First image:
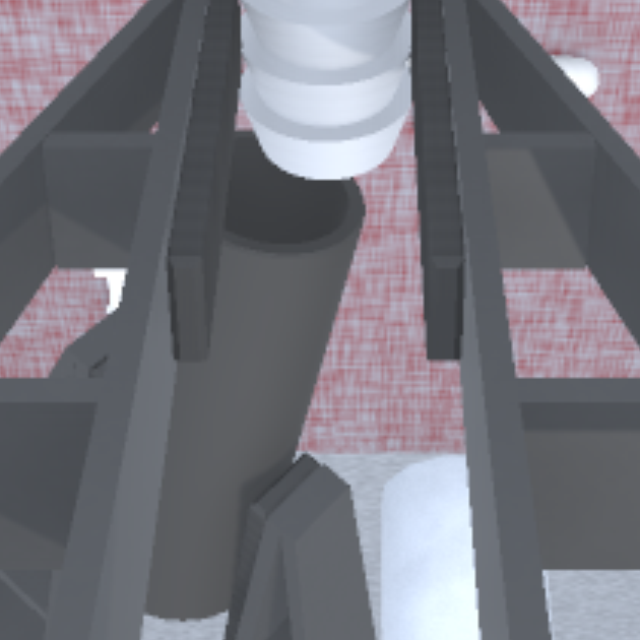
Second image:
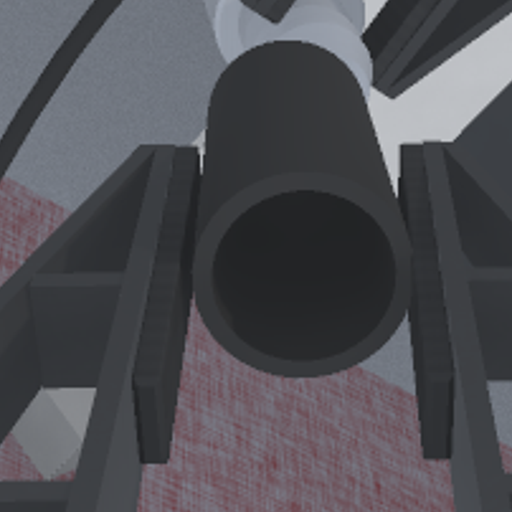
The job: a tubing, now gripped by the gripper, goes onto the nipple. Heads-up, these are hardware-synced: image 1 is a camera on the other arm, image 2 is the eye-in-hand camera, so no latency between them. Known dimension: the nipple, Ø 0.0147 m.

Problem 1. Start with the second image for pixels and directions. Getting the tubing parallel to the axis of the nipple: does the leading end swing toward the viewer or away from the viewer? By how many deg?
toward, 13 degrees
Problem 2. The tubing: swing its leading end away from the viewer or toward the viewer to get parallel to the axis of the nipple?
toward
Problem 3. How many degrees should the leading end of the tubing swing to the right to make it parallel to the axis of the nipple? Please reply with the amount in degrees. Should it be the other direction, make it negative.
-4
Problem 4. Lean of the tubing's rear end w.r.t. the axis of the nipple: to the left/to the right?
left
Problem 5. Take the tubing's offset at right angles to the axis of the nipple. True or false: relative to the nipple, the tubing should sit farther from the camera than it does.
True
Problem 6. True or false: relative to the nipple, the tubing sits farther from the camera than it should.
False
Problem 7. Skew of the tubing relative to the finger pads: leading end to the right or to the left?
left
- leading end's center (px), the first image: (266, 188)
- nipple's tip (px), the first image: (328, 136)
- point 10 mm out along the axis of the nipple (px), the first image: (329, 224)
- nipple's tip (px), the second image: (323, 95)
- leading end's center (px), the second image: (287, 116)
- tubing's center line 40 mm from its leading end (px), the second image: (301, 246)
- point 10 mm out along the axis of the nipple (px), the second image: (340, 133)
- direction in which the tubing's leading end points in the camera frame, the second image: [-0.08, -0.29, 0.95]
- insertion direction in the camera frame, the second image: [-0.21, -0.47, 0.86]
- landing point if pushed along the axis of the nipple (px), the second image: (276, 87)
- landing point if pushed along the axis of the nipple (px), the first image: (263, 119)
